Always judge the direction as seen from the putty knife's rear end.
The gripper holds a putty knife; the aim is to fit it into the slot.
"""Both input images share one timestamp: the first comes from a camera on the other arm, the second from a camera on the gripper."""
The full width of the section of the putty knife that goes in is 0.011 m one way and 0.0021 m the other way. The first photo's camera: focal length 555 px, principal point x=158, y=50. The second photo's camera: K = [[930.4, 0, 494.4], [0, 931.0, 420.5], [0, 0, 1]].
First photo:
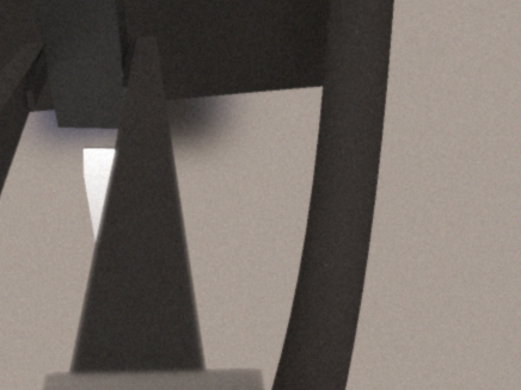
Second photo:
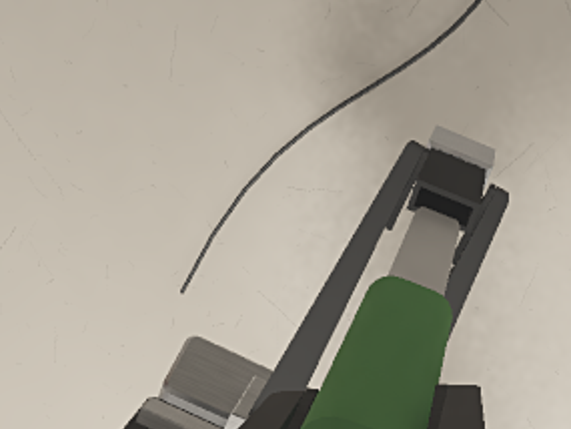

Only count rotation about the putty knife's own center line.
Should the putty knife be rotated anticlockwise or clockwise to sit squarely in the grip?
anticlockwise
